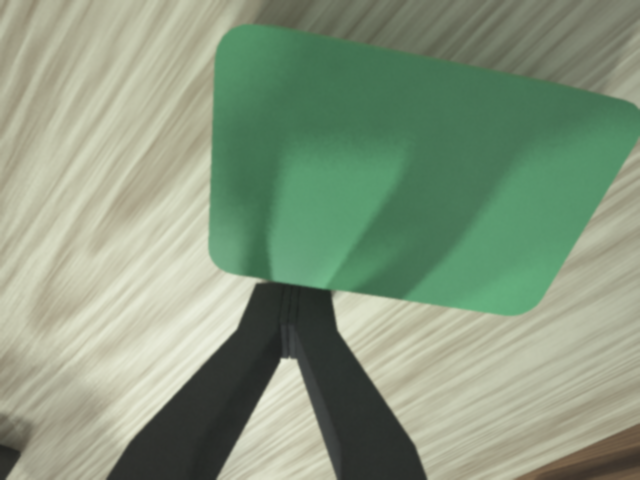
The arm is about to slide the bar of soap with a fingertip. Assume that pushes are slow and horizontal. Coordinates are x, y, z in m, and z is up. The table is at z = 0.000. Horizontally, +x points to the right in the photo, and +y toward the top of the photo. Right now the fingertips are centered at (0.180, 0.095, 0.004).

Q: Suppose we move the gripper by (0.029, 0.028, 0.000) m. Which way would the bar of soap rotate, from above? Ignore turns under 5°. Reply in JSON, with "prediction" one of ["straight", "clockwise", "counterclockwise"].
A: {"prediction": "counterclockwise"}

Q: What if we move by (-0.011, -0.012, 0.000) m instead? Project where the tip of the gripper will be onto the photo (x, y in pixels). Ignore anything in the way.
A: (264, 327)
